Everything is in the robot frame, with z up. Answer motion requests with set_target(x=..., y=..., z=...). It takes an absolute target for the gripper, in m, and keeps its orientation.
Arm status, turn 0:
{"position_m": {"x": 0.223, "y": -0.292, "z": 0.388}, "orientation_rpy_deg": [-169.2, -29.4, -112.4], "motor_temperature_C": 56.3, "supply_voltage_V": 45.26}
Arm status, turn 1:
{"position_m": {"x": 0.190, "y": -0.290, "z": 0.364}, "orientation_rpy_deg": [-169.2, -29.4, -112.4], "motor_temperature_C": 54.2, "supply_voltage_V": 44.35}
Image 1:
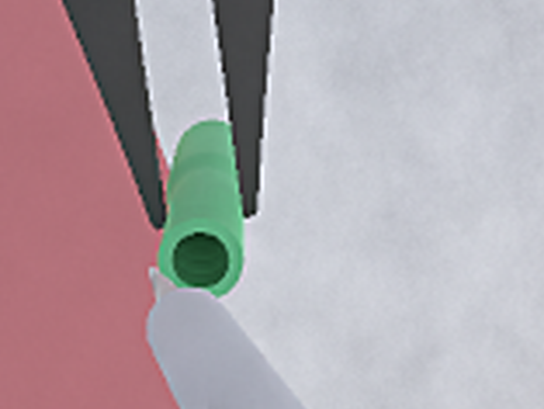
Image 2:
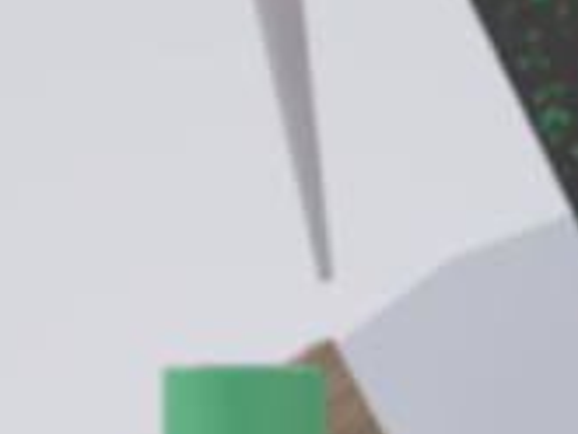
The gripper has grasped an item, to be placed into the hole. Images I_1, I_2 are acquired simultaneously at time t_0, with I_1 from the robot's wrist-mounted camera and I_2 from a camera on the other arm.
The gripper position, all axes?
{"x": 0.190, "y": -0.290, "z": 0.364}
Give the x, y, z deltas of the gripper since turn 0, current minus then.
{"x": -0.033, "y": 0.002, "z": -0.024}
